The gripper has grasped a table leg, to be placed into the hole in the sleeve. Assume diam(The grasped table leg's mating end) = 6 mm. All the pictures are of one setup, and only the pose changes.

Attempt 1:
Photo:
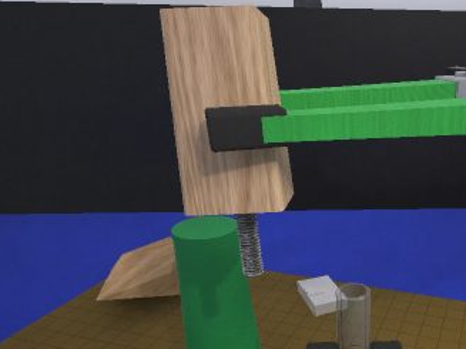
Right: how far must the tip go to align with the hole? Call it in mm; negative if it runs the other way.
28.0

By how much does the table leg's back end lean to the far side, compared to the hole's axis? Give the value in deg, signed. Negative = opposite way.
7

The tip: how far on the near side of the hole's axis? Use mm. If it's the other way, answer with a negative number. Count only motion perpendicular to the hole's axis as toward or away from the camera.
-10.6

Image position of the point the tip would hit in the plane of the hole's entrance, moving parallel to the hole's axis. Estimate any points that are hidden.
x=254, y=280

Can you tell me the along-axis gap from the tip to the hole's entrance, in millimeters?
2.4 mm

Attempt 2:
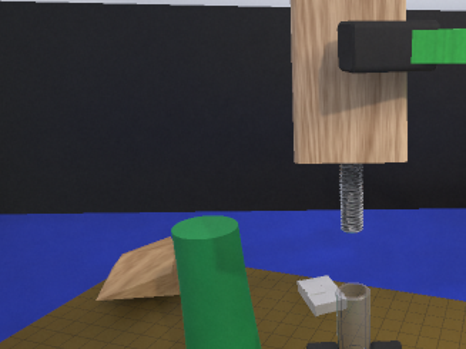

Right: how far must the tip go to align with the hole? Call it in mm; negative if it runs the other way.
0.0

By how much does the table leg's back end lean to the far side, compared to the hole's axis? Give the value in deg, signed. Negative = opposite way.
0

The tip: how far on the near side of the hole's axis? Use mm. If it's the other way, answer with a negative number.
0.0

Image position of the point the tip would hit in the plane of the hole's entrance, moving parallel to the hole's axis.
x=353, y=290

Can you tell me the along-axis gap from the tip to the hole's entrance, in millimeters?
18.7 mm

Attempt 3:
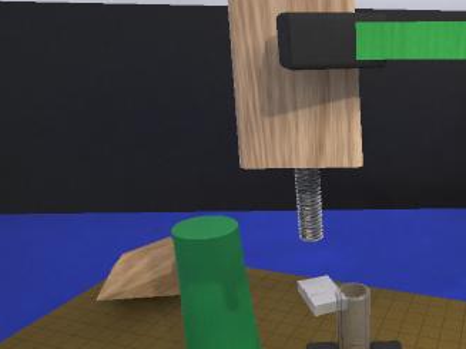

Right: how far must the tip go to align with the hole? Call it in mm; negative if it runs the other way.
10.5

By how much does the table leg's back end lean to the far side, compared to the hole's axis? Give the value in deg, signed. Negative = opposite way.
0

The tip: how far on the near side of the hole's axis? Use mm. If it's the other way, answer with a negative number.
7.2

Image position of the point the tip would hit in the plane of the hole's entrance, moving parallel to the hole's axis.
x=315, y=305

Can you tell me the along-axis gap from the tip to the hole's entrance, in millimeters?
19.7 mm
